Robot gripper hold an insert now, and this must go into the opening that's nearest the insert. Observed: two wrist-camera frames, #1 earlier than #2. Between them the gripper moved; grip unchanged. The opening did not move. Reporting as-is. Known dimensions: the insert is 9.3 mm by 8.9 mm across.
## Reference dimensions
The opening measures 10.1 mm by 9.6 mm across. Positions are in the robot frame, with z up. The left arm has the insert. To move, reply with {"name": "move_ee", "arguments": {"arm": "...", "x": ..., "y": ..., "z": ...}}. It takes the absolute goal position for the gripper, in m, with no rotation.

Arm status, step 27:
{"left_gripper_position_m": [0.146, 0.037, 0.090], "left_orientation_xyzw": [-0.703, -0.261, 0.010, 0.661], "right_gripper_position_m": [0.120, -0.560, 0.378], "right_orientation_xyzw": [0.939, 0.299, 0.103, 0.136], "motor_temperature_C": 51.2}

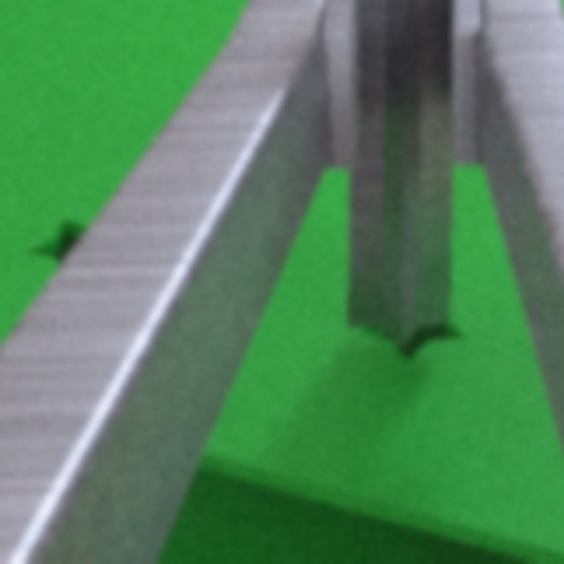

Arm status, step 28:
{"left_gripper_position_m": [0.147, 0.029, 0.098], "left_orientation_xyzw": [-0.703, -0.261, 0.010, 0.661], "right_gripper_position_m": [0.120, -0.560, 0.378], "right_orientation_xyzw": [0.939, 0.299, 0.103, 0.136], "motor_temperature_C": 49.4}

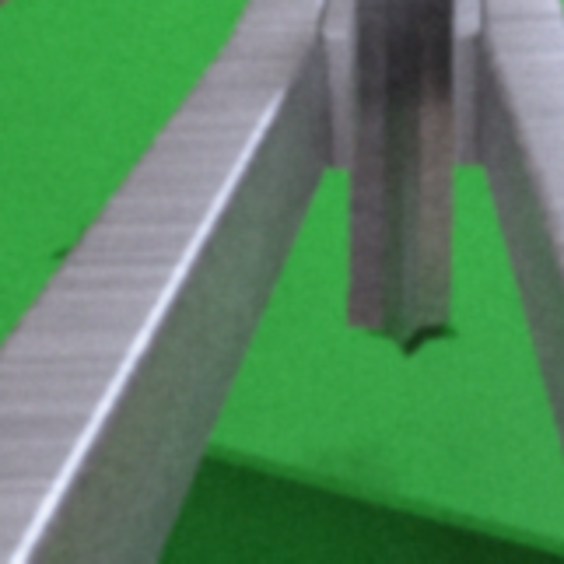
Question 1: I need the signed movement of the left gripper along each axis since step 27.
[0.001, -0.008, 0.008]
